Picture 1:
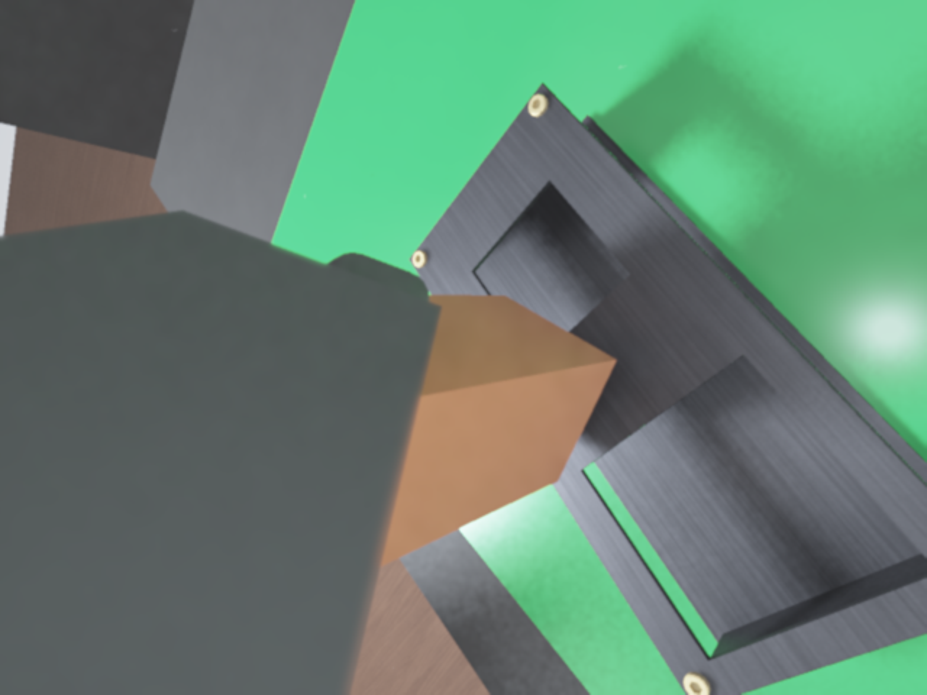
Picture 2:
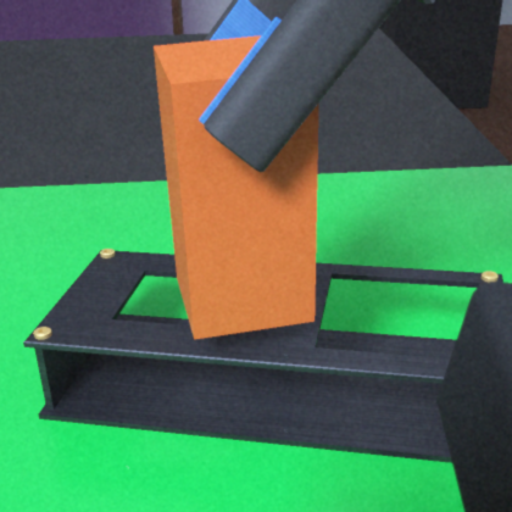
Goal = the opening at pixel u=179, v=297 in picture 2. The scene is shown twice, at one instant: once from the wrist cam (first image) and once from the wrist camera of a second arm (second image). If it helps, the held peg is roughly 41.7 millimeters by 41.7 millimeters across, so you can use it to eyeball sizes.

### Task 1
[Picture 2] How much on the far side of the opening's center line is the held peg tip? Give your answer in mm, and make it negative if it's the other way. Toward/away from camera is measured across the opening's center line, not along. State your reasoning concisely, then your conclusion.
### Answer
Picture 2: tip at (242, 298), opening at (179, 297)
Picture 1: tip at (530, 385), opening at (542, 272)
Let g be the gap along the axis, d the offset away from picture 2's camera, and s the offset to the right in picture 2
s ≈ 23.6 mm
In picture 2 it looks -2.2 mm out along the axis: 0.88 g + 0.47 d - 0.02 s = -2.2
In picture 1 it looks 34.3 mm across the axis (down is positive): -0.92 d + 0.39 s = 34.3
Solving: g = 12.6 mm, d = -27.3 mm
=> -27.3

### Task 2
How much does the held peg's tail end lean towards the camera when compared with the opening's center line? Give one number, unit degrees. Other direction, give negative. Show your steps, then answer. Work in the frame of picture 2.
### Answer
Tip at (242, 298)
50 mm back along its center line: (236, 166)
If it were straight, that would be at (238, 162)
The difference has a component of 3.2 px closer to the camera
At about 1.01 px/mm, that's 3.2 / 1.01 = 3.2 mm
Its tail end leans asin(3.2 / 50) = 4° that way, so its tip points farther from the camera
=> 4

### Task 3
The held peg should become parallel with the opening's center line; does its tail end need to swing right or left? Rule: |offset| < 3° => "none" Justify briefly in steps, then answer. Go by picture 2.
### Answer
Tip at (242, 298)
50 mm back along its center line: (236, 166)
If it were straight, that would be at (238, 162)
The difference has a component of 2.5 px left
At about 3.09 px/mm, that's 2.5 / 3.09 = 0.8 mm
Its tail end leans asin(0.8 / 50) = 1° that way, so its tip points right
=> none

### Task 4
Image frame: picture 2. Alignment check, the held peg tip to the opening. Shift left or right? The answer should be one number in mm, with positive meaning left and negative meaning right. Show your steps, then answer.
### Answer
Tip at (242, 298), opening at (179, 297)
Gap along the axis ≈ 12.4 mm
Pushed straight in, it lands at (243, 328)
Its miss has a component of 61.8 px right
Scale that way ≈ 2.62 px/mm
Offset = 61.8 / 2.62 = 23.6 mm
=> 23.6

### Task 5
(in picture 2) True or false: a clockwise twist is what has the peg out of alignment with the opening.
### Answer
False

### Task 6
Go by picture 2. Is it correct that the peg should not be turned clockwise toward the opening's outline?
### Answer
No
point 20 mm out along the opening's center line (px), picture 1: (507, 266)
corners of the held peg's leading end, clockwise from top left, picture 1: (505, 295), (616, 359), (558, 481), (464, 406)
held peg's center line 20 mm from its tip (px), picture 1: (489, 394)
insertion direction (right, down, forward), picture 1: [0.64, -0.02, 0.77]
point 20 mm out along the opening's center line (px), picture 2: (175, 251)
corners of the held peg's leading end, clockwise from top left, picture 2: (177, 278), (284, 263), (314, 321), (194, 339)
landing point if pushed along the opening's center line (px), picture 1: (551, 382)

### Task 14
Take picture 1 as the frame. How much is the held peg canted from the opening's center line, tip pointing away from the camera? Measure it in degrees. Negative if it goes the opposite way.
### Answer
-3

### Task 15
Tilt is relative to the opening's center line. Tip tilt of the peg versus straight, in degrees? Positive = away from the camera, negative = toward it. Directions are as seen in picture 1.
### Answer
-3°
